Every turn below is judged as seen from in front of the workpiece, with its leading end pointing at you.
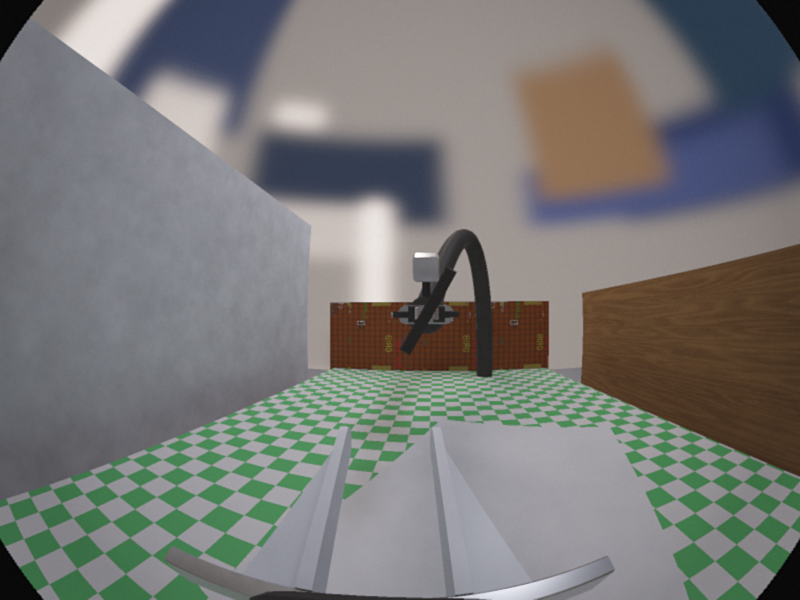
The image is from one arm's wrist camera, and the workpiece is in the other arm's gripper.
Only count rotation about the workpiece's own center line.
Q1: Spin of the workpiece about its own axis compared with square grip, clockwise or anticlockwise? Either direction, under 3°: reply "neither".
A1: Clockwise
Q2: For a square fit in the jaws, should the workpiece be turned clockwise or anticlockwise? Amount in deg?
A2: 30° anticlockwise
